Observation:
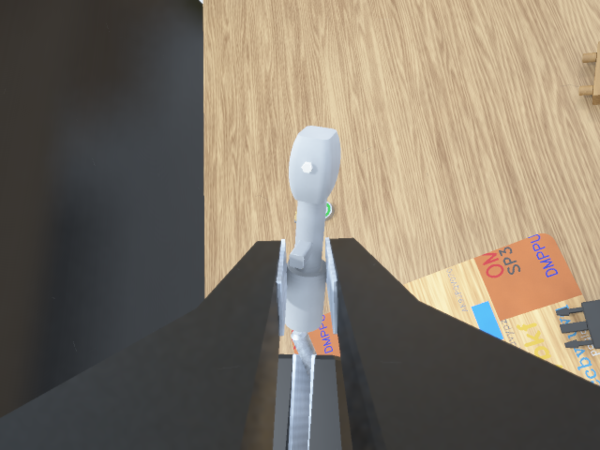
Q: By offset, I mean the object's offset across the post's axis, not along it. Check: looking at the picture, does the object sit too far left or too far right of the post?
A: Too far right
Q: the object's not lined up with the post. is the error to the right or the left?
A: to the right
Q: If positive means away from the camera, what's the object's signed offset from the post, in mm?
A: -5.1 mm
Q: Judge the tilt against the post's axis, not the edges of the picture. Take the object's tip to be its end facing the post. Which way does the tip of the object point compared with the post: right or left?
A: Left
